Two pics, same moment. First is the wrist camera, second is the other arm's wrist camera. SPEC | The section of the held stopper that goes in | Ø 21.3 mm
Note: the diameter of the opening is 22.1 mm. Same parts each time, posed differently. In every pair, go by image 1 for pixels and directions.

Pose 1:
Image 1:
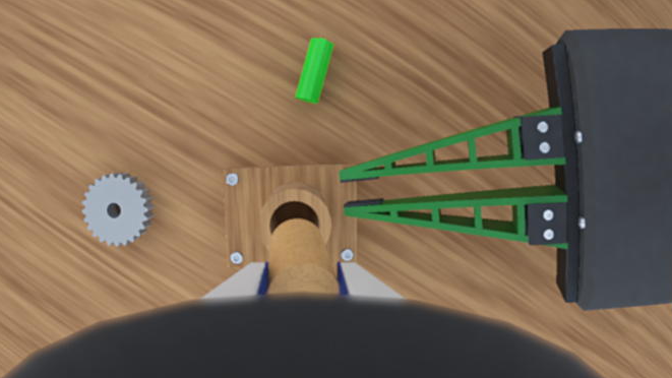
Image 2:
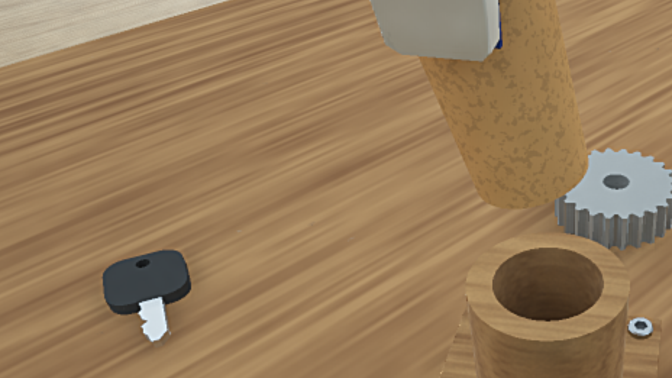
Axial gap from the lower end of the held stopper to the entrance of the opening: 26.0 mm

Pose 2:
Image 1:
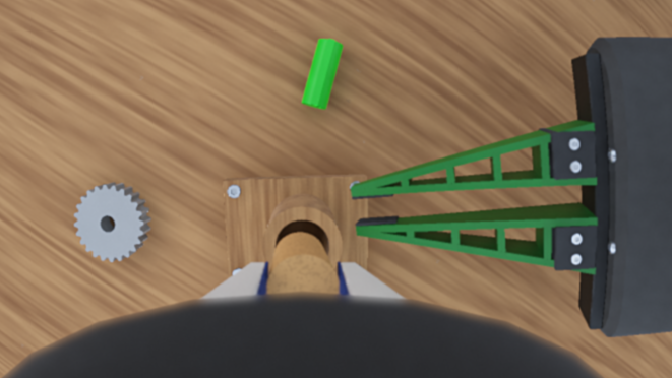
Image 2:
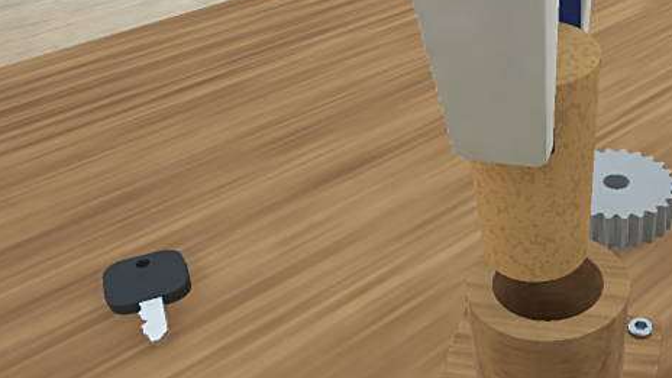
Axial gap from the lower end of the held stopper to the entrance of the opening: 8.0 mm
